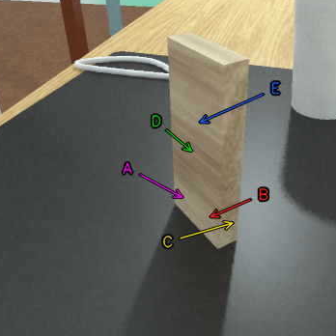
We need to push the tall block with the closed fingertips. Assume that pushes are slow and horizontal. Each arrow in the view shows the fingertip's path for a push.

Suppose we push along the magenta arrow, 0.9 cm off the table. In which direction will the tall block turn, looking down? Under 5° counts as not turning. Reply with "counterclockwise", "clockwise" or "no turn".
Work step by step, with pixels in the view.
The push goes from (140, 174) to (182, 197).
In the view, it goes mostly right.
The center of mass is at (204, 145). Projected to the push's height, it's at (204, 209).
The push's line passes through the center of mass.
Pushing right, through the center of mass, slides it with almost no turn.
Answer: no turn
